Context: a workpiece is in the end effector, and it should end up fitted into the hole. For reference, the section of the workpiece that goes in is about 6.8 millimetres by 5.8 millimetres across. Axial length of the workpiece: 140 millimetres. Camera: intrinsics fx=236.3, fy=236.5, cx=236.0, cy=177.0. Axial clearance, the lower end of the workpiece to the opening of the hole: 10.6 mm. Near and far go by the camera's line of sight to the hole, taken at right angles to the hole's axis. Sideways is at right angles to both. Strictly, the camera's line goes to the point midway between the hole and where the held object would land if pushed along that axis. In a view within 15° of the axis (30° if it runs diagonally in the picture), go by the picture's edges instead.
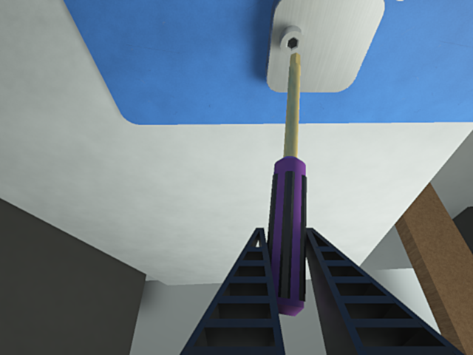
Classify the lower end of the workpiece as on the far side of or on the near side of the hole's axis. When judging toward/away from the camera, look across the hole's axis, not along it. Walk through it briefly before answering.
Tip at x=295, y=56, hole at x=292, y=43
Gap along the axis ≈ 10.6 mm
Pushed straight in, it lands at x=292, y=48
Its miss has a component of 4.5 px to the far side
Scale that way ≈ 1.51 px/mm
Offset = 4.5 / 1.51 = 3.0 mm
So: far side
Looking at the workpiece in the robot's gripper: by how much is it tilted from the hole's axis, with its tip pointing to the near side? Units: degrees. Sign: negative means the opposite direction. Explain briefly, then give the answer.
Tip at x=295, y=56
50 mm back along its center line: x=292, y=118
If it were straight, that would be at x=309, y=108
The difference has a component of 5.5 px to the far side
At about 1.49 px/mm, that's 5.5 / 1.49 = 3.7 mm
Its tail end leans asin(3.7 / 50) = 4° that way, so its tip points to the near side
So: 4
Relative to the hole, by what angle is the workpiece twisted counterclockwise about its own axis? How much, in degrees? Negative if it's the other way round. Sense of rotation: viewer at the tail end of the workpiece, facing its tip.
0
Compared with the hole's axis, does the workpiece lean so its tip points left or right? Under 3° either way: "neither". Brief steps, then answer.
Tip at x=295, y=56
50 mm back along its center line: x=292, y=118
If it were straight, that would be at x=309, y=108
The difference has a component of 20.4 px left
At about 2.07 px/mm, that's 20.4 / 2.07 = 9.9 mm
Its tail end leans asin(9.9 / 50) = 11° that way, so its tip points right
So: right
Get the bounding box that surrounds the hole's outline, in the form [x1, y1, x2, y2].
[287, 38, 297, 49]
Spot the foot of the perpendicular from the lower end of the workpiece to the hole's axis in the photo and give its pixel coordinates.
x=294, y=52
